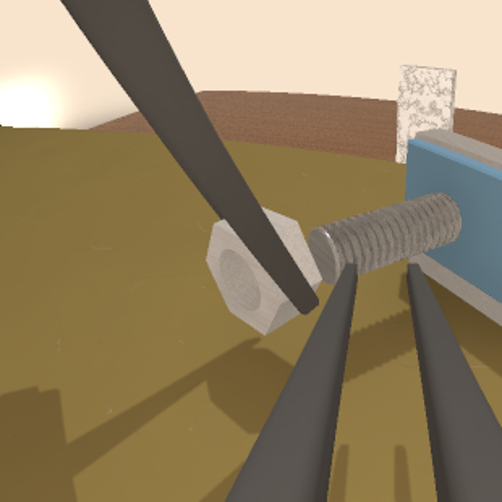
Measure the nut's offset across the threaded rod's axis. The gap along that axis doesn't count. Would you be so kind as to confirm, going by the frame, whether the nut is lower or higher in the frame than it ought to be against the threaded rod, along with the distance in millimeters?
Higher, 3.5 mm

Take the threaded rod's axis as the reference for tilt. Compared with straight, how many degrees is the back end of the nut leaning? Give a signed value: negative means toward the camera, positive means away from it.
-14.0°

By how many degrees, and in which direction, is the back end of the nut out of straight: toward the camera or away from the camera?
14.0°, toward the camera

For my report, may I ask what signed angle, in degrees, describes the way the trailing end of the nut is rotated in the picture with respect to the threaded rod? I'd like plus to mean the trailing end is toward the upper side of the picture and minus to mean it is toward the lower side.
-8.5°

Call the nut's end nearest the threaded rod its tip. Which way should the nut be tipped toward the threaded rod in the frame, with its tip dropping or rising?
dropping

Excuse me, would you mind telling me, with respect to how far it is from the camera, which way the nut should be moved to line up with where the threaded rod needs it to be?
Nearer the camera
